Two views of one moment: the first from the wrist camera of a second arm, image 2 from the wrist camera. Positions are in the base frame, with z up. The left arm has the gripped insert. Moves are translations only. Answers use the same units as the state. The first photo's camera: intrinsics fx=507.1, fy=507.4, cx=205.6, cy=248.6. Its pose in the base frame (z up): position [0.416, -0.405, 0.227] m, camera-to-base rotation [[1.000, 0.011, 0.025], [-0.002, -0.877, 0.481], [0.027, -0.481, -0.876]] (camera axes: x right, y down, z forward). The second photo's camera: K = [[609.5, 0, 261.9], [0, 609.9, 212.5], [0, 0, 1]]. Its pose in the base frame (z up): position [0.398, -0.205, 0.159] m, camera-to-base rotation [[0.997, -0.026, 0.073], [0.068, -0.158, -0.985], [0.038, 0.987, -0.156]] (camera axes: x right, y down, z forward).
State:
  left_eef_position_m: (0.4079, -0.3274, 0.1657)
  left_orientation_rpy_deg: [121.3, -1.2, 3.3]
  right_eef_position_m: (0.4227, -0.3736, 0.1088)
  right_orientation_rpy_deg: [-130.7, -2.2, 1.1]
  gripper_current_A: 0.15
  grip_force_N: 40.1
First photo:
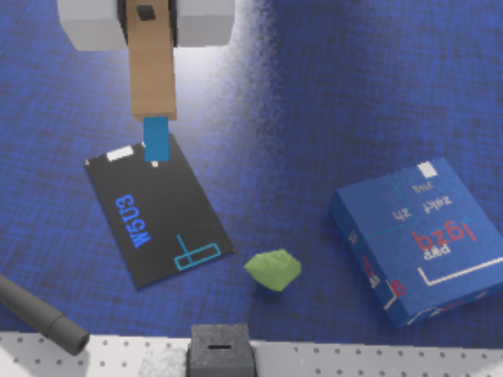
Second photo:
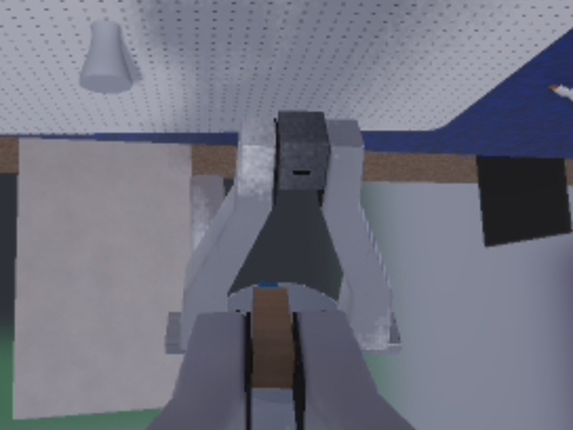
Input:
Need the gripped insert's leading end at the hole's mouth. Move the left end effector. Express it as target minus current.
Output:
(0.0126, -0.0250, -0.0316)

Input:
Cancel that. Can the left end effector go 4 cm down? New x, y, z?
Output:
(0.4079, -0.3274, 0.1257)
